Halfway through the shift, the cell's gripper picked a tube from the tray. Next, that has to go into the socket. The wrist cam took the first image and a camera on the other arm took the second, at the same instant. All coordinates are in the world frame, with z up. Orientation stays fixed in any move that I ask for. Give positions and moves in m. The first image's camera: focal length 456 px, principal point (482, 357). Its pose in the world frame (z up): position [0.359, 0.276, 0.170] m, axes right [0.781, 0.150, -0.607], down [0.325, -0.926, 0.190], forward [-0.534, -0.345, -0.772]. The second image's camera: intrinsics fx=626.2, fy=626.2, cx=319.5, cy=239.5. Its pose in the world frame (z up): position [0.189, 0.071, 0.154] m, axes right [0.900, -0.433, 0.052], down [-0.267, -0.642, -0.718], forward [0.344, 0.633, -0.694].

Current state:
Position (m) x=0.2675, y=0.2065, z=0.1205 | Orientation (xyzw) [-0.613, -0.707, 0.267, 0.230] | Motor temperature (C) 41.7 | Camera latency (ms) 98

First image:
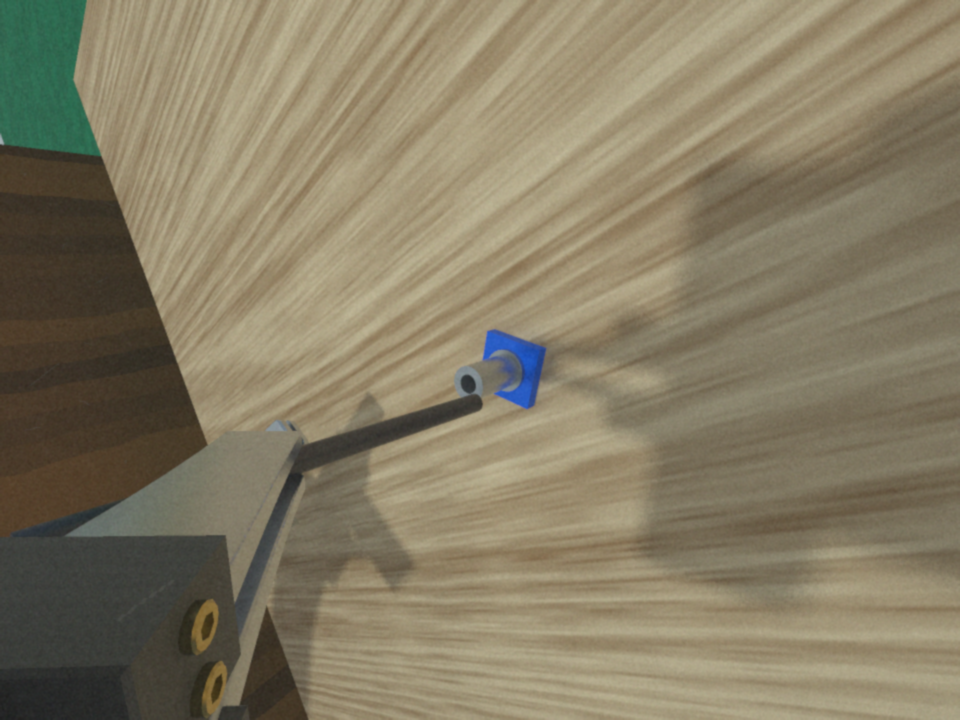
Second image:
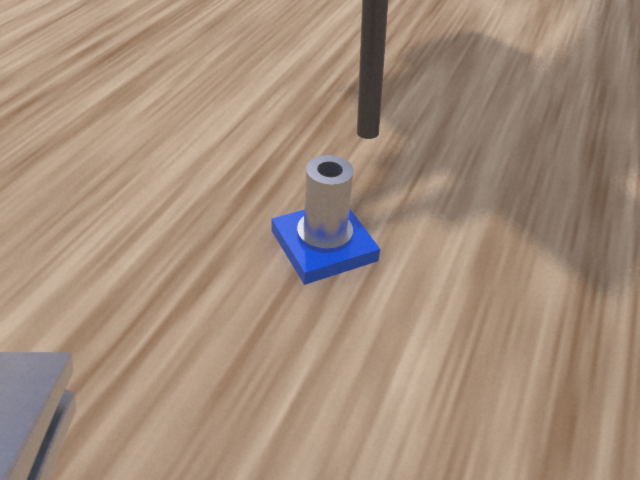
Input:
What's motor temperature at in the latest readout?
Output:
41.7 C
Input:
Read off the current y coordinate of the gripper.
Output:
0.2065
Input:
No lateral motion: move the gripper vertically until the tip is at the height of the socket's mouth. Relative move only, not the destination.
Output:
x=0.0000, y=0.0000, z=-0.0103
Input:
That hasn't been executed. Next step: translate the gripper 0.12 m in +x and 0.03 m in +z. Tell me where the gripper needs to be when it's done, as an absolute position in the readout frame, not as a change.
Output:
x=0.3875, y=0.2065, z=0.1505
